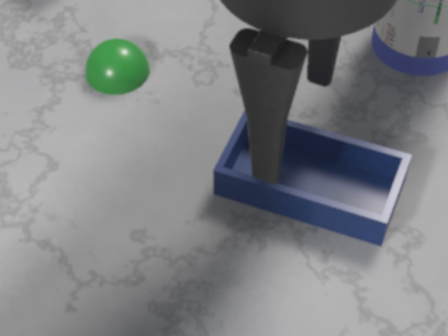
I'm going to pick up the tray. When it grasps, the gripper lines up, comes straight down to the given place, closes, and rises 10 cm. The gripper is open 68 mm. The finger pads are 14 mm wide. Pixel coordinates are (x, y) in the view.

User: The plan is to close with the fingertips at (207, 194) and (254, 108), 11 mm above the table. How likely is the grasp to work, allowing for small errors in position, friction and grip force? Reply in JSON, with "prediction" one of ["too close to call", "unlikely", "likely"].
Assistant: {"prediction": "likely"}
